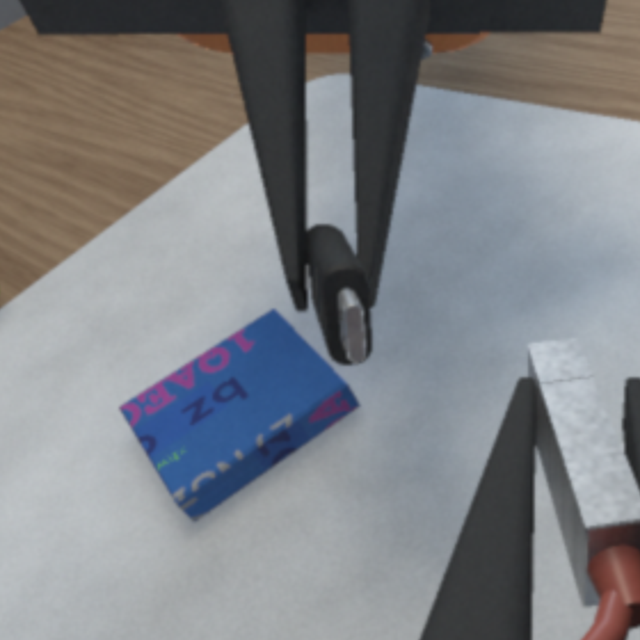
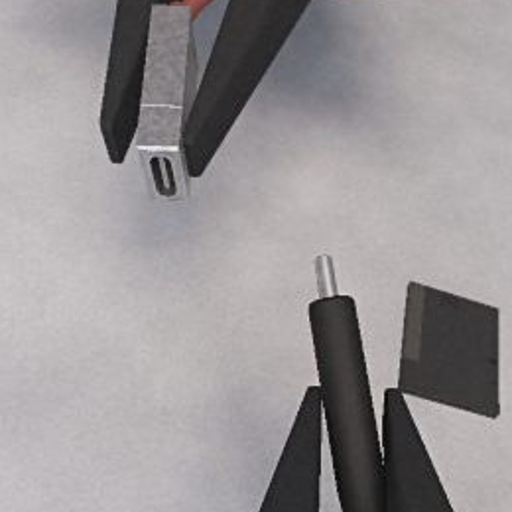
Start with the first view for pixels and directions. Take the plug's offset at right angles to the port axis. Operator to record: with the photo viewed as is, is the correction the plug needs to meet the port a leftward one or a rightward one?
Rightward
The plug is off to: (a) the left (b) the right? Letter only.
a
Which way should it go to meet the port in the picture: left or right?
Right
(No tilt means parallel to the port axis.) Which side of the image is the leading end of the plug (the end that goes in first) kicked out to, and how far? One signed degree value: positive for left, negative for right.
-9°
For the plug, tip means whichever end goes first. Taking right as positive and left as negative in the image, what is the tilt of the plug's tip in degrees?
9°
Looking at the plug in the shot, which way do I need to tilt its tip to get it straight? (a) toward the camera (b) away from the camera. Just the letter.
b
